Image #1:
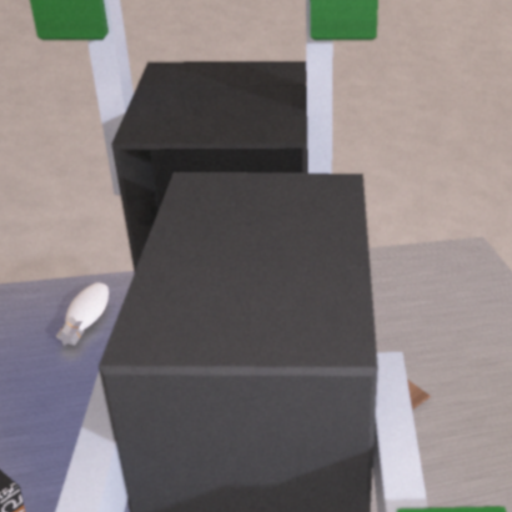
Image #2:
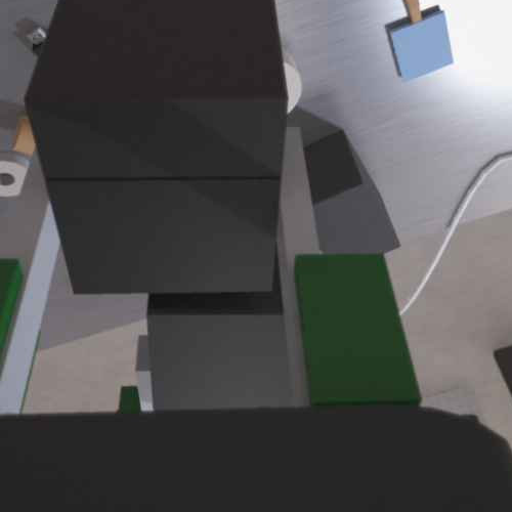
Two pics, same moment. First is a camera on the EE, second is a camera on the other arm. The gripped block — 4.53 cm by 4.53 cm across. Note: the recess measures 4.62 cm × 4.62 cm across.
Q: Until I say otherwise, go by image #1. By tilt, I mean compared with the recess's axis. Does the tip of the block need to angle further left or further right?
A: Further left

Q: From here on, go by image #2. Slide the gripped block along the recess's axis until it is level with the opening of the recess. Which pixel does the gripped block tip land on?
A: (231, 217)

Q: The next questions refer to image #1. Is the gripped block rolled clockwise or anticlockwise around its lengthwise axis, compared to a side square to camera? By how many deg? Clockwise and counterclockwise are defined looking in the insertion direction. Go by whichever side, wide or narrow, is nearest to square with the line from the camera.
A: Anticlockwise, 8°

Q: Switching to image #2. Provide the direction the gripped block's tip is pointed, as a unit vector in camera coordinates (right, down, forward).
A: [0.06, -0.77, -0.64]

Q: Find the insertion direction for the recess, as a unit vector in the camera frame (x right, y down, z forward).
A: [0.03, -0.74, -0.67]

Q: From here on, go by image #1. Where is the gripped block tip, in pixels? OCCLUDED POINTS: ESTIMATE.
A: (272, 254)

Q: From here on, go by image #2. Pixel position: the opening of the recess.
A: (177, 218)

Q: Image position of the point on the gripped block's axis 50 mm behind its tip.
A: (224, 345)

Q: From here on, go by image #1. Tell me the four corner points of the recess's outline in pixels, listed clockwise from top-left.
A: (117, 149), (302, 148), (305, 299), (144, 301)

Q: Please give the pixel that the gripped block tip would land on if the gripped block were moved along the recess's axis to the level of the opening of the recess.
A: (273, 229)

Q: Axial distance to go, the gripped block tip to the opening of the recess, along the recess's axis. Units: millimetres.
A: 12.7 mm

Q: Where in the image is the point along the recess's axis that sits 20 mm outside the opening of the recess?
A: (211, 269)

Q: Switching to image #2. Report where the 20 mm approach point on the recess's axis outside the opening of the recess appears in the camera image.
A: (180, 263)

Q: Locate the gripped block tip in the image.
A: (230, 246)

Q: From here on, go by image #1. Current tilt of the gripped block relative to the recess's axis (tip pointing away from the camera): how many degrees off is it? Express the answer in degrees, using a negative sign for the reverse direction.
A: 2

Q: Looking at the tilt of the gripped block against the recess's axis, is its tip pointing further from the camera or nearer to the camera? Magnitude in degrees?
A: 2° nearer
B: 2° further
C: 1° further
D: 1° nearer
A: B

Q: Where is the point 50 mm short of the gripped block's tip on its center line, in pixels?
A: (258, 372)

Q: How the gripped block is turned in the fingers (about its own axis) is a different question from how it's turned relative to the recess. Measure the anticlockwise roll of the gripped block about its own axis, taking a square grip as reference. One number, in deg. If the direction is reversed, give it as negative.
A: 0

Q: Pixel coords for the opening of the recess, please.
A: (218, 229)
